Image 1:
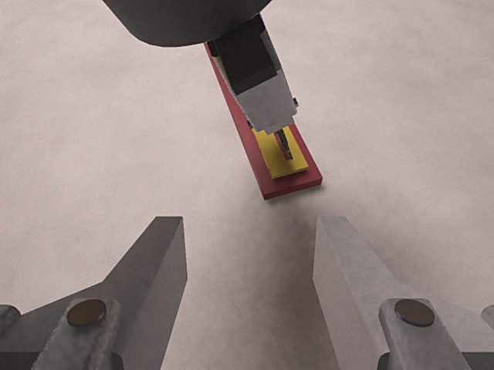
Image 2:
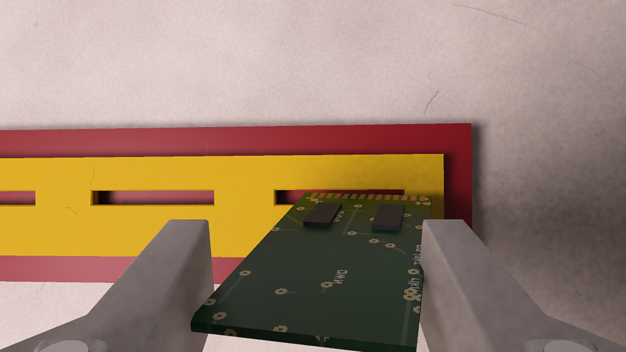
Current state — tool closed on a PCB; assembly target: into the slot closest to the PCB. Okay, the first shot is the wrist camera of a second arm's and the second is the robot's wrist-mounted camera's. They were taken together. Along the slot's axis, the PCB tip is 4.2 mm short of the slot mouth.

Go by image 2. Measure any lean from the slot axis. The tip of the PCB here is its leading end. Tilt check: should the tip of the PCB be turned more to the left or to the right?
left
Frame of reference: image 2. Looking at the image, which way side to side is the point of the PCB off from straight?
Right
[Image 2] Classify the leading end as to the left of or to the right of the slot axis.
Right
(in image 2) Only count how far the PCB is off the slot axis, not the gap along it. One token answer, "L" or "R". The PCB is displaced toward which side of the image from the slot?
R
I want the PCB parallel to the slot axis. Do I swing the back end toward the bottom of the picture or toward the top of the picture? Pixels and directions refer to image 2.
Up
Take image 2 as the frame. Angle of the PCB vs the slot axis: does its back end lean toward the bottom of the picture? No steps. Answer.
Yes
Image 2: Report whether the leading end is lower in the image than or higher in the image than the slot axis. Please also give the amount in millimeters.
0 mm
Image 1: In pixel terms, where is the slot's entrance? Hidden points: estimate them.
(280, 142)
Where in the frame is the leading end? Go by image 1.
(284, 145)
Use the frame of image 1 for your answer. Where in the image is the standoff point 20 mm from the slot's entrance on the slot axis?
(282, 123)
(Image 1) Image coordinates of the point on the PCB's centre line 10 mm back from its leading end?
(280, 135)
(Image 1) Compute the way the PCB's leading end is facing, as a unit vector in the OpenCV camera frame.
[0.34, 0.57, 0.75]
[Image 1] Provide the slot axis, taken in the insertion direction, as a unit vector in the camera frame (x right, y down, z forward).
[0.01, 0.53, 0.85]
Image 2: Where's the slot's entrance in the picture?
(339, 197)
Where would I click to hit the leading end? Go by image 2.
(366, 196)
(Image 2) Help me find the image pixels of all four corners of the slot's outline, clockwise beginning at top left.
(274, 190), (405, 189), (405, 204), (275, 204)
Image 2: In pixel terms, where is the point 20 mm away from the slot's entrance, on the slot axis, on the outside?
(336, 200)
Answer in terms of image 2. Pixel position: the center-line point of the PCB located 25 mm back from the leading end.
(345, 237)
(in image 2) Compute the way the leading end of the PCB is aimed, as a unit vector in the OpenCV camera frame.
[0.26, -0.27, 0.93]
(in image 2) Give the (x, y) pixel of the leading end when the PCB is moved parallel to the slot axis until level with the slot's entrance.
(365, 196)
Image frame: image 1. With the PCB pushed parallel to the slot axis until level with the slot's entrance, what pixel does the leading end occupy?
(284, 149)
